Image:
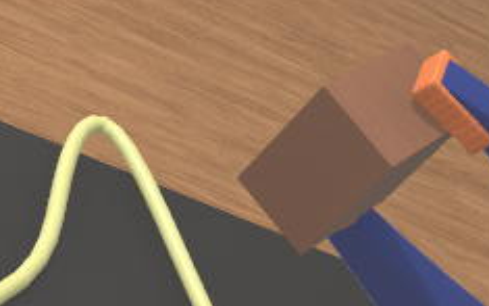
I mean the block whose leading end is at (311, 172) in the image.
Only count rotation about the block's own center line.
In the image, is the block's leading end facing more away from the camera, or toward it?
Toward
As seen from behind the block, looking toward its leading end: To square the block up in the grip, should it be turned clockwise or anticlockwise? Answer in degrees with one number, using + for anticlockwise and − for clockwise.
11.0
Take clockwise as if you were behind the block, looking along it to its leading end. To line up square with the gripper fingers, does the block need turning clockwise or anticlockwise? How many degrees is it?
Anticlockwise, 11.0°
